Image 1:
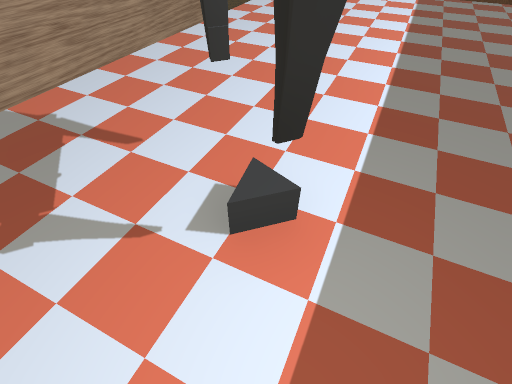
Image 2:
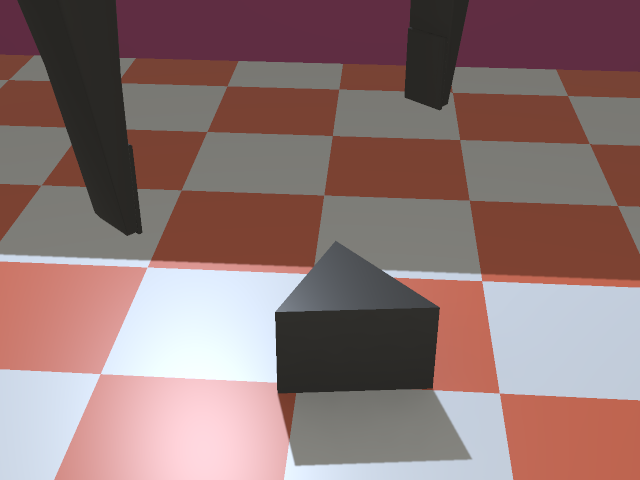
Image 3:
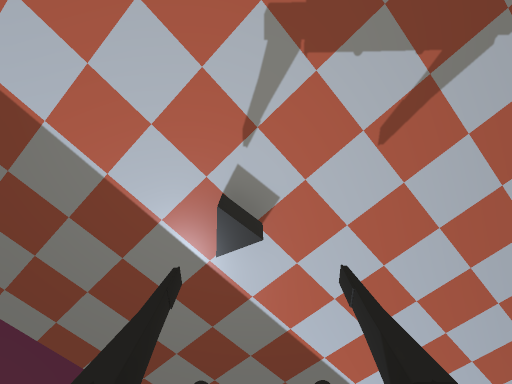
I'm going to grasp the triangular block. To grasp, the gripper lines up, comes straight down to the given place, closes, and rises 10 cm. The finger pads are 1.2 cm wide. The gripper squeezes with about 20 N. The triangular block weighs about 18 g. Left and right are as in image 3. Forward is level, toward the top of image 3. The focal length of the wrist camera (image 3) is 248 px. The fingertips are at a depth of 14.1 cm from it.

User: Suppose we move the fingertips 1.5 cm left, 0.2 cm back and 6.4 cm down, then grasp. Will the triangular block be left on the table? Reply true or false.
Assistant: false

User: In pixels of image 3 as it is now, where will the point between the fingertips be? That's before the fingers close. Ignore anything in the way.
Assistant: (241, 225)

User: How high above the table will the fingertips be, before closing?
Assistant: 0.9 cm

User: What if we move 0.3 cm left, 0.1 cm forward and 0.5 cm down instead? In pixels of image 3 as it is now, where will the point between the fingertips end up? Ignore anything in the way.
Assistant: (254, 267)

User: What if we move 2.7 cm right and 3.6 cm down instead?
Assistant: (298, 241)

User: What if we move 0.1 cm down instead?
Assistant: (260, 273)

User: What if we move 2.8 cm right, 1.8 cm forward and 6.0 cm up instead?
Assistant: (350, 351)
